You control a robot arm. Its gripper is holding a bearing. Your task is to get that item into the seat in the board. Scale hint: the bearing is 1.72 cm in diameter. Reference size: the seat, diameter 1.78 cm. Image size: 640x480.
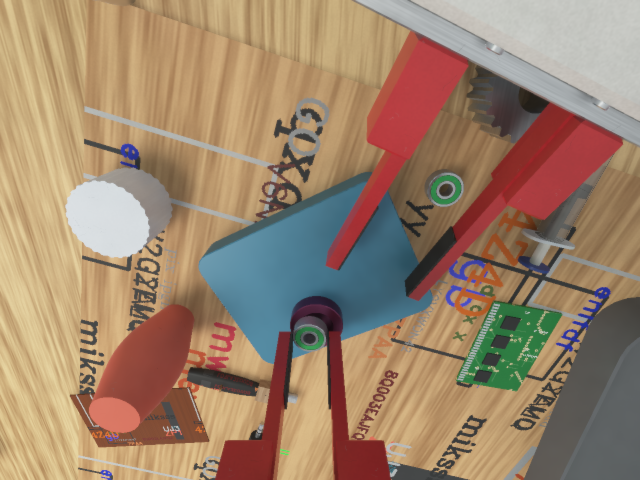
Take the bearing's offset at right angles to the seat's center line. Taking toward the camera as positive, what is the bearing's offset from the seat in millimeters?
-1.3 mm
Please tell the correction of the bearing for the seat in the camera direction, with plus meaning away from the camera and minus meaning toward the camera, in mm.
-1.3 mm
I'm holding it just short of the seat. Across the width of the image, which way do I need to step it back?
To the right.
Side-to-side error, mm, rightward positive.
-2.8 mm
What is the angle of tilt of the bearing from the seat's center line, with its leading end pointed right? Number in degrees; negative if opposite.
3
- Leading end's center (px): (310, 329)
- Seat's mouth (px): (316, 326)
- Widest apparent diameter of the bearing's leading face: 33 px
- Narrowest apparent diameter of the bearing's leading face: 26 px
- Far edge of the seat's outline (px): (315, 340)
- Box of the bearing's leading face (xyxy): [294, 316, 327, 342]
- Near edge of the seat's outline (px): (317, 312)
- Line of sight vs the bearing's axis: 39°
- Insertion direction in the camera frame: [0.03, -0.41, 0.91]
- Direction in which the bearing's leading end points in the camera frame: [0.07, -0.41, 0.91]
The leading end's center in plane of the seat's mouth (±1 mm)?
Yes
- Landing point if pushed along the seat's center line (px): (310, 328)
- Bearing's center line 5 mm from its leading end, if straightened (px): (310, 336)
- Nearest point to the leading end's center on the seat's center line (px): (316, 328)
